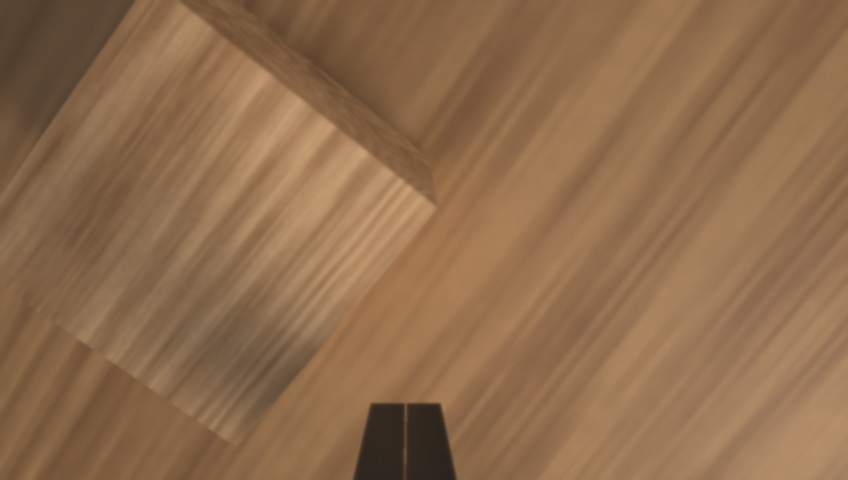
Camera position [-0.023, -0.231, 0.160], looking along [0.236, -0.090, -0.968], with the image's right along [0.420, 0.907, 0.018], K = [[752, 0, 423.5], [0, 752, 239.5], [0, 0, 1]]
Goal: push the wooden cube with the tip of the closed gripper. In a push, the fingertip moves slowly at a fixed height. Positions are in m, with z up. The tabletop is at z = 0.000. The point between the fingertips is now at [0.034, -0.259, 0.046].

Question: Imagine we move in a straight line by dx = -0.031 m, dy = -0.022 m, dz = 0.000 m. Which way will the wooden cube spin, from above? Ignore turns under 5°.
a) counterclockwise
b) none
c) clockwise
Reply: c
